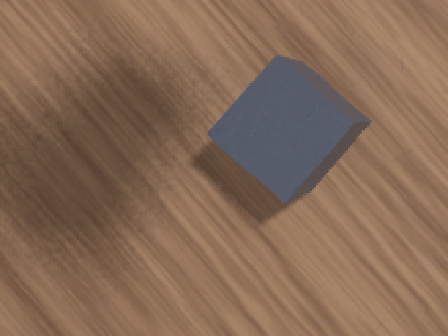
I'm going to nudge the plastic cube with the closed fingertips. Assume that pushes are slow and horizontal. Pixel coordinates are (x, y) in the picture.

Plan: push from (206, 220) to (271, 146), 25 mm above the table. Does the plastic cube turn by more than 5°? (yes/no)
no
